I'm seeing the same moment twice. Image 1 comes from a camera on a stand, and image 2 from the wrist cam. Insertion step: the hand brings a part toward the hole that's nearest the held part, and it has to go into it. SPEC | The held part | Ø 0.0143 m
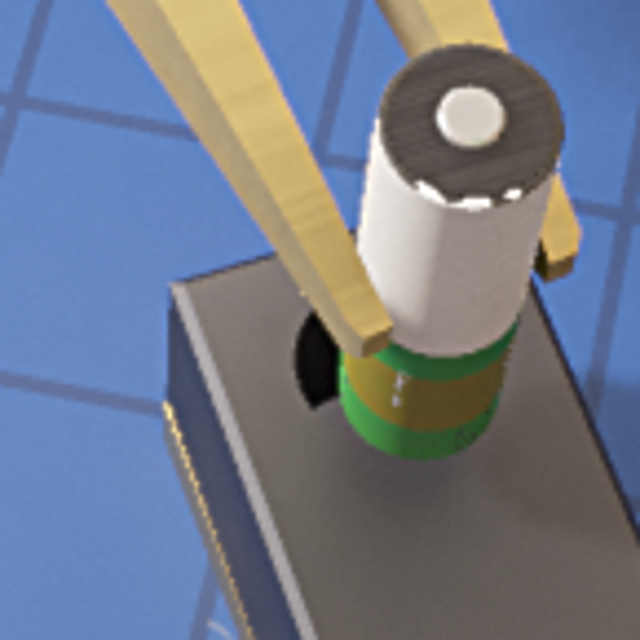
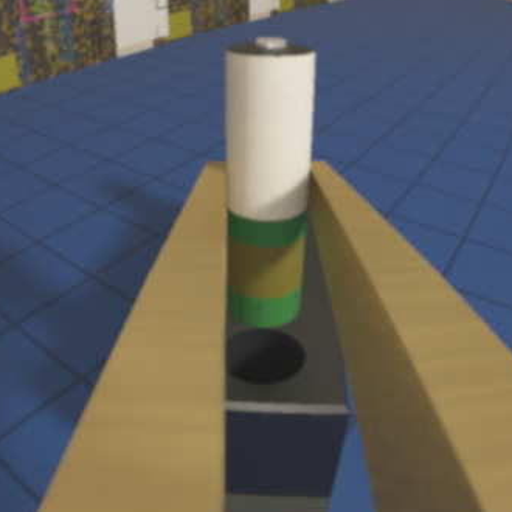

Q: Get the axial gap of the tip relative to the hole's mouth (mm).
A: 7.2 mm

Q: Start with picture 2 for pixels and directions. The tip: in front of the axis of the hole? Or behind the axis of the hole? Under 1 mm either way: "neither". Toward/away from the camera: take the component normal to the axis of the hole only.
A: Behind

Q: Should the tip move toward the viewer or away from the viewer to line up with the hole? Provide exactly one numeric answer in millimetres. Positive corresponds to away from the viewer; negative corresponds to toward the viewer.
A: -6.3

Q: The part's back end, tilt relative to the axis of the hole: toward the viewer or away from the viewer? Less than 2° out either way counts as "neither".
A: neither

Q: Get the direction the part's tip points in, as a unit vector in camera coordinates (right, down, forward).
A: [0.00, 0.93, 0.36]

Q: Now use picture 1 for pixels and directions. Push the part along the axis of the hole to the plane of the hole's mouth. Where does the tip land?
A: [412, 419]

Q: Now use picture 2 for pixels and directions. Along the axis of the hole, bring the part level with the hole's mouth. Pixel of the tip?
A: [261, 334]

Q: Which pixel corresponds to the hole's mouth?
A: [262, 354]

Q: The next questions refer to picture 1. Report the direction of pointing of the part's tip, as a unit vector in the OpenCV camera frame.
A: [-0.02, 0.46, 0.89]

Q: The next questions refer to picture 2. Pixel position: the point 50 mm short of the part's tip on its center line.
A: [270, 47]

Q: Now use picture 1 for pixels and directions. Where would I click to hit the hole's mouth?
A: [385, 361]

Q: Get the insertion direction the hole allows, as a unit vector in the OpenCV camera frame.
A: [-0.02, 0.46, 0.89]

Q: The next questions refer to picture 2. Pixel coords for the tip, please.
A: [262, 306]

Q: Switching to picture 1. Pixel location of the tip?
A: [419, 387]

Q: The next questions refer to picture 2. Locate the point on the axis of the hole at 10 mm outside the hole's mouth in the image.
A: [264, 314]

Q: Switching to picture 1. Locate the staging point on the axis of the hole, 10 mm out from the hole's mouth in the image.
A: [392, 315]

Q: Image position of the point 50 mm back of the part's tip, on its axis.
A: [471, 122]
